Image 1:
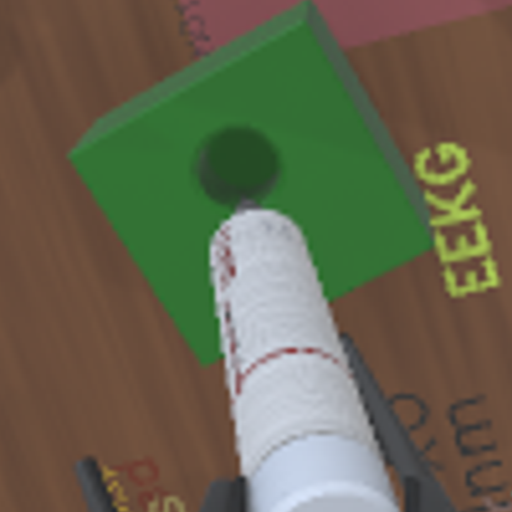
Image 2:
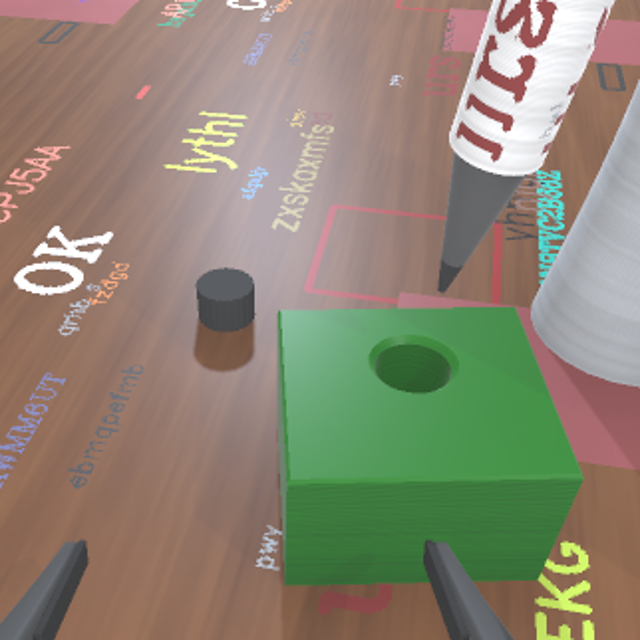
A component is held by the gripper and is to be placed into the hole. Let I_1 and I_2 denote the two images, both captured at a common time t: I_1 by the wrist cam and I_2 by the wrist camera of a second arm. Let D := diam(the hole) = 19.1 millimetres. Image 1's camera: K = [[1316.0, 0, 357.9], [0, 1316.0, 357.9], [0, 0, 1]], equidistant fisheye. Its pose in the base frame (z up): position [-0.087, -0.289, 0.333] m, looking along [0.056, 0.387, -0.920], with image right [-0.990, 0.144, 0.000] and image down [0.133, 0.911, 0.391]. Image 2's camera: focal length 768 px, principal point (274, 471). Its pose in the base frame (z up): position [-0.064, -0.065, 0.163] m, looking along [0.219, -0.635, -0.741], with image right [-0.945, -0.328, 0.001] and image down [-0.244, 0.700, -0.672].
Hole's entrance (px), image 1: (237, 172)
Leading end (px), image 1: (244, 200)
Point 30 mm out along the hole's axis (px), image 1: (225, 208)
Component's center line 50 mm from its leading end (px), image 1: (265, 284)
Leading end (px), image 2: (441, 290)
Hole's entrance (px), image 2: (413, 362)
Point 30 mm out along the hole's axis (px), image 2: (432, 256)
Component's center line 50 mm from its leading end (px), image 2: (528, 64)
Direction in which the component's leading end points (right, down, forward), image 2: [-0.13, 0.59, 0.79]
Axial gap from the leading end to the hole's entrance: 22.7 mm
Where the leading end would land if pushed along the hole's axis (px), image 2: (426, 368)
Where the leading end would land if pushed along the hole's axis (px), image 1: (252, 173)
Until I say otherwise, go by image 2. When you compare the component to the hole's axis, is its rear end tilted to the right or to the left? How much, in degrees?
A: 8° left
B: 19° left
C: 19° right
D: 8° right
D
